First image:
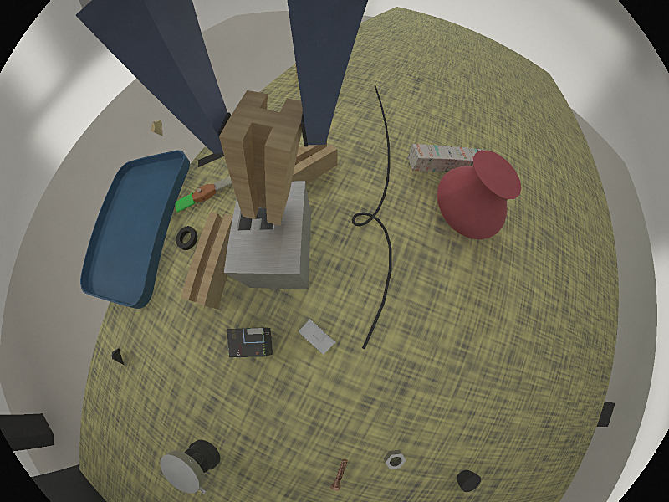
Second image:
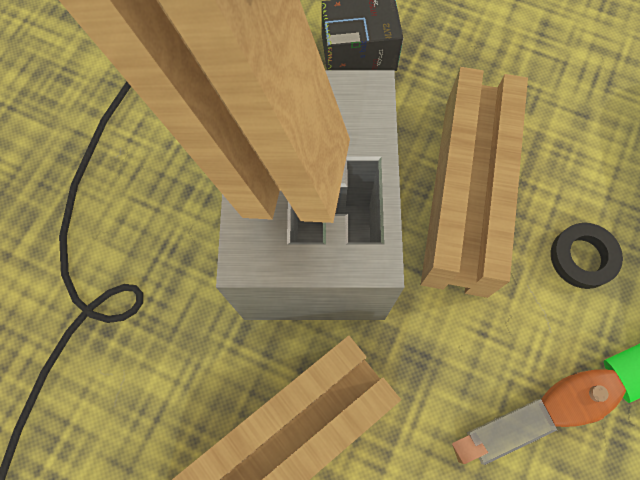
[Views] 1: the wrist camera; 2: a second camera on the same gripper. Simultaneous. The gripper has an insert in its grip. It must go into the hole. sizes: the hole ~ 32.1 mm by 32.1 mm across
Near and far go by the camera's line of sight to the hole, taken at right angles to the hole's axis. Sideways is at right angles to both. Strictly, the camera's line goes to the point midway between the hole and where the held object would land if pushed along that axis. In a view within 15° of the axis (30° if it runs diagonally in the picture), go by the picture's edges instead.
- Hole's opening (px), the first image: (257, 212)
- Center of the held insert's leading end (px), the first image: (266, 203)
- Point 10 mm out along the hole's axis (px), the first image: (254, 207)
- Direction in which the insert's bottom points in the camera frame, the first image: [-0.25, 0.20, 0.95]
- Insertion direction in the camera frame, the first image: [0.00, 0.34, 0.94]
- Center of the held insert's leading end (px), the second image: (296, 178)
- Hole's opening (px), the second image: (335, 199)
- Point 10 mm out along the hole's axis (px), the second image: (335, 188)
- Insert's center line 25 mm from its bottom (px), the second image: (270, 132)
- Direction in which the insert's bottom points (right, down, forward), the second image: [0.25, 0.42, 0.87]
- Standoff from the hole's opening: 1.6 cm
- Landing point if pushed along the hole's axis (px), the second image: (299, 197)
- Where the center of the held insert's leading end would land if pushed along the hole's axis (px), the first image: (271, 212)
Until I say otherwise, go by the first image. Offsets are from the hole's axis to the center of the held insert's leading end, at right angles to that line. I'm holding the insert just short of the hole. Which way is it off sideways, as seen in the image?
Right.
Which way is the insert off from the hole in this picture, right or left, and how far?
Right, 11 mm
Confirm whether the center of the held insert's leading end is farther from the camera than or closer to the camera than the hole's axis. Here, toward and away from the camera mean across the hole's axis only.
Closer
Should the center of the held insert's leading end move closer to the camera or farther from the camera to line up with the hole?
Farther
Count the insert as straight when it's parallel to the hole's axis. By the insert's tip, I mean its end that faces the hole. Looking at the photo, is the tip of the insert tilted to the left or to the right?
To the left.
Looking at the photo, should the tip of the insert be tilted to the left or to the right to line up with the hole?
To the right.
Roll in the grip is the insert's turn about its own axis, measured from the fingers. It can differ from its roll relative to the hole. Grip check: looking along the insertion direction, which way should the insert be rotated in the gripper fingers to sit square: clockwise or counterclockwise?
Counterclockwise
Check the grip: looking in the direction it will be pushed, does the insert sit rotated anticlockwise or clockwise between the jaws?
It sits rotated clockwise between the jaws.
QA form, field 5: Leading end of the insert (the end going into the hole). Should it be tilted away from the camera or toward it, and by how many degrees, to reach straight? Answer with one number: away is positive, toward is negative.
-14.2°
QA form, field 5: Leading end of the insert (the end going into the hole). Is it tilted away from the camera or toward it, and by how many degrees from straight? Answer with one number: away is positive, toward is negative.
14.2°
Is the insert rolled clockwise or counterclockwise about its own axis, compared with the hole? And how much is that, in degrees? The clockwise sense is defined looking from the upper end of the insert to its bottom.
9.9° clockwise
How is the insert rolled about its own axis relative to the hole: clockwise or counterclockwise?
Clockwise
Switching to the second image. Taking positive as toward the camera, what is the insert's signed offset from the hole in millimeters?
-1 mm
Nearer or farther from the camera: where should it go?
nearer
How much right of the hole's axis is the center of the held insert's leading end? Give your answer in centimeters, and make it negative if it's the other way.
-1.3
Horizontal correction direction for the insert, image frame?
right
